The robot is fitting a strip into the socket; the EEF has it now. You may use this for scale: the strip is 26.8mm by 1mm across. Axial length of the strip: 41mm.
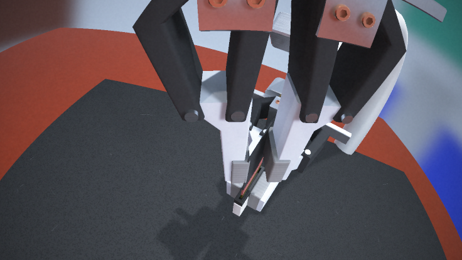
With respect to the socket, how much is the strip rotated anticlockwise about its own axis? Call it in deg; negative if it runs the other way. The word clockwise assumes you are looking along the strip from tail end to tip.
2
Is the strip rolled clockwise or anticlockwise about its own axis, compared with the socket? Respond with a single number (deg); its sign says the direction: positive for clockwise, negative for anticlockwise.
-2
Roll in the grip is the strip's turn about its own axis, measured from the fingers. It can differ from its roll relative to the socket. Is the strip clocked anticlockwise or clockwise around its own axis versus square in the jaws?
clockwise
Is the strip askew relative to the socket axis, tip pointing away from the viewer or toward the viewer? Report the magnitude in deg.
0°
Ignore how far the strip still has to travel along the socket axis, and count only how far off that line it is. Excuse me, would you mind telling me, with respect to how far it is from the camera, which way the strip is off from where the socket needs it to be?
Too near the camera
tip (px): [251, 181]
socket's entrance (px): [250, 182]
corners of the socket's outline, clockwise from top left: [258, 166], [261, 168], [241, 199], [238, 198]
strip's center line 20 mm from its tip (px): [255, 163]
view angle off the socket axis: 29°
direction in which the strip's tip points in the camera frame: [-0.01, 0.58, 0.82]
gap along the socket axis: 6.4 mm
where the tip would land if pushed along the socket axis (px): [250, 185]
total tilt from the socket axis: 0°
